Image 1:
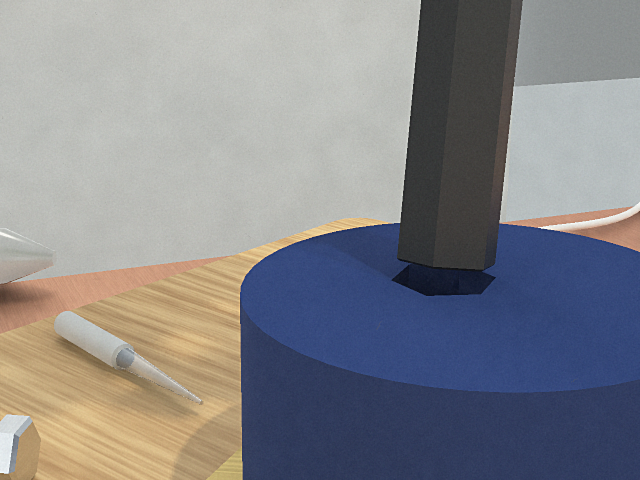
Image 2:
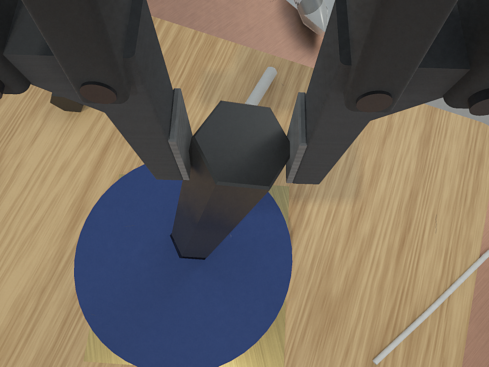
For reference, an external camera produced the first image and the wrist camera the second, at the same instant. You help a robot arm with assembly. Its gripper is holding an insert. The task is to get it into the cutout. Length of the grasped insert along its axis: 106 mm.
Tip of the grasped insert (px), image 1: (446, 263)
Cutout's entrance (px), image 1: (443, 278)
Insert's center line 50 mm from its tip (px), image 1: (468, 40)
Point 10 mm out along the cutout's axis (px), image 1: (445, 236)
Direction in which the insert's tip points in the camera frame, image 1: [-0.08, 0.99, 0.13]
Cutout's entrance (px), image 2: (194, 237)
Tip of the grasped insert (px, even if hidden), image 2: (195, 236)
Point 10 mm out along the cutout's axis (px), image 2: (192, 232)
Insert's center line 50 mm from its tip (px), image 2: (210, 209)
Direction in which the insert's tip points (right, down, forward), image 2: [-0.22, 0.32, 0.92]
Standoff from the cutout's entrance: 3.4 mm
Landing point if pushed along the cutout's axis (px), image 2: (196, 237)
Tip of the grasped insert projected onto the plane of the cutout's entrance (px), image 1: (445, 277)
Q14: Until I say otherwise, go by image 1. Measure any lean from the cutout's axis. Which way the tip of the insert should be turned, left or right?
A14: It should be turned to the right.
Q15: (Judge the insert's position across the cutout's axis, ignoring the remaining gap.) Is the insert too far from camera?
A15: Yes
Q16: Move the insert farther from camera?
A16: No
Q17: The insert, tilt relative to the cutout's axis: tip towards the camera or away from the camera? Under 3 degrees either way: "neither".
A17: Towards
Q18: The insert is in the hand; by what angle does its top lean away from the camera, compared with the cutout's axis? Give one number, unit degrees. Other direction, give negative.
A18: 11
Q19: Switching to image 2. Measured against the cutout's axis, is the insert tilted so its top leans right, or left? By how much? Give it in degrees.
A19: Right, 11 degrees
